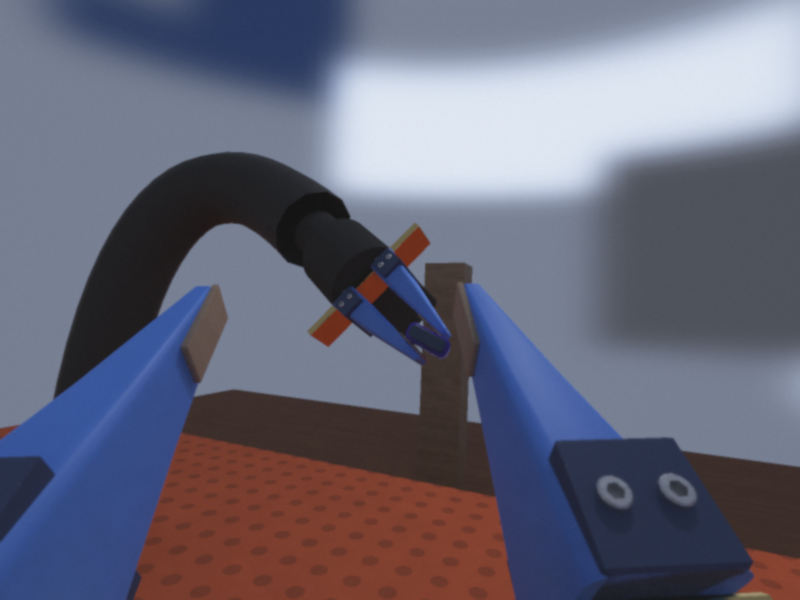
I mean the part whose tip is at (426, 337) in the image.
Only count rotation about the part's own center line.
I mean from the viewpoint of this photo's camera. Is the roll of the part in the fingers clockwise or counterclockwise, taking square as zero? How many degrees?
counterclockwise, 15°
